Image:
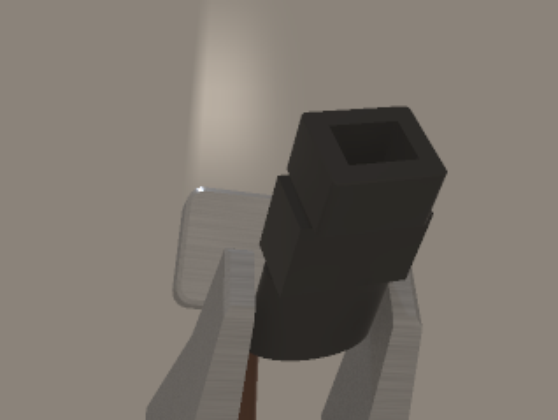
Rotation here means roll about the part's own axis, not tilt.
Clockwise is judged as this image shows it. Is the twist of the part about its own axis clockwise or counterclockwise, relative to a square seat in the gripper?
Counterclockwise

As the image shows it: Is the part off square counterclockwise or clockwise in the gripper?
Counterclockwise

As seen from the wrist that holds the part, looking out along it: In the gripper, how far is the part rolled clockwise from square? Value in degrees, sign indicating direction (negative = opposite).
16.2
